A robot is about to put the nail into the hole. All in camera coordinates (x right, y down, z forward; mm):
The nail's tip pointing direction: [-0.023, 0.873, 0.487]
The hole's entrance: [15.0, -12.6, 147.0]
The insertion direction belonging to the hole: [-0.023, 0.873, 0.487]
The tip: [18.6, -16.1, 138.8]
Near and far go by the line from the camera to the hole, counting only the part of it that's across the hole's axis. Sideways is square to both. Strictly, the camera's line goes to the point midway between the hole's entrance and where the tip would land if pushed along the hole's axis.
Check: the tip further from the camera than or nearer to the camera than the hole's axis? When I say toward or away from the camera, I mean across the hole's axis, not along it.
nearer
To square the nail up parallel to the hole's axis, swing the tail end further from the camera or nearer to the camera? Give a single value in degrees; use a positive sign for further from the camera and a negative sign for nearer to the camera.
0
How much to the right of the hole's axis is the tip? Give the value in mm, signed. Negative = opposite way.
+4.1
